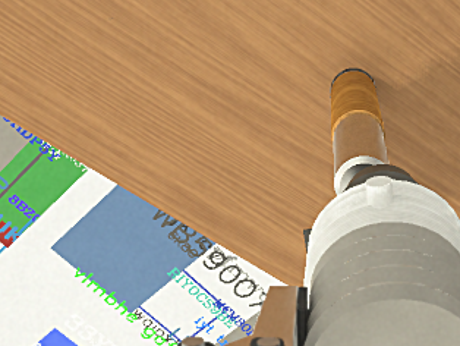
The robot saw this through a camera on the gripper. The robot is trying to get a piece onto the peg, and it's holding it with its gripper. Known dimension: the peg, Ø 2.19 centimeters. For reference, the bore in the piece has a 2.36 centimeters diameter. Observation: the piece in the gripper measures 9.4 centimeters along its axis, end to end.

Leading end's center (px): (381, 198)
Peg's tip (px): (363, 185)
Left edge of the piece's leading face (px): (344, 203)
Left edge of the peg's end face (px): (339, 189)
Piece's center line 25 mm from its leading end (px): (384, 232)
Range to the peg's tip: 24.9 cm
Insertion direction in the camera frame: [0.02, -0.52, 0.85]
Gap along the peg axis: 15.7 mm
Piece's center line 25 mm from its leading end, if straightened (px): (387, 231)
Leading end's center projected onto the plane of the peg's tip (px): (378, 180)
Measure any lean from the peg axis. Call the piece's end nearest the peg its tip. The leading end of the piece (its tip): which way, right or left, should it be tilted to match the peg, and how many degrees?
Left, 2°
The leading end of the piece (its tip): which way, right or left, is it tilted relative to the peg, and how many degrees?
Right, 2°
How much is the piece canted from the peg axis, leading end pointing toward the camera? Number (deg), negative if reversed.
0
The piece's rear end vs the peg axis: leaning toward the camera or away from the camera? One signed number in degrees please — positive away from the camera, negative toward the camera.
0
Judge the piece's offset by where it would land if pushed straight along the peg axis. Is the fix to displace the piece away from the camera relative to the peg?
Yes
